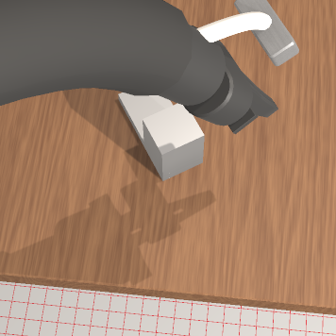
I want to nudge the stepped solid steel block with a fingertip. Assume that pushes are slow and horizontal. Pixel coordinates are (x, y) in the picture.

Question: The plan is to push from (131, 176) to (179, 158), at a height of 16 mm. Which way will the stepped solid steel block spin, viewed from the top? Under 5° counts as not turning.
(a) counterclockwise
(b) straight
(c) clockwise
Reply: a
